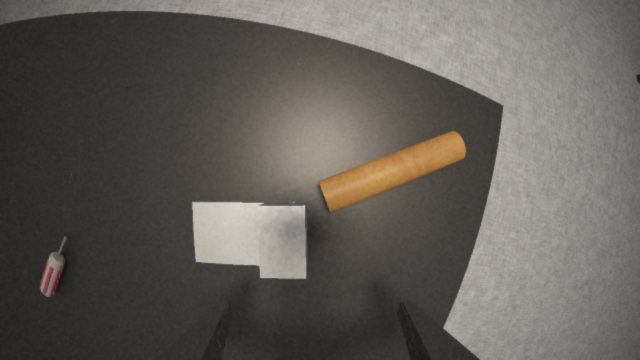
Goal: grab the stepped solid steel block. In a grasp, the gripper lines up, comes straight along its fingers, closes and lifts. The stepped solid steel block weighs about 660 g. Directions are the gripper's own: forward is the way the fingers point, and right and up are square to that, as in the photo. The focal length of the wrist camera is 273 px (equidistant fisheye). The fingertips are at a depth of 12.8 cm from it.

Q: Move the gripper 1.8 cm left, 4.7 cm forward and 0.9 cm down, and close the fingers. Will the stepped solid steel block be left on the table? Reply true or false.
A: false
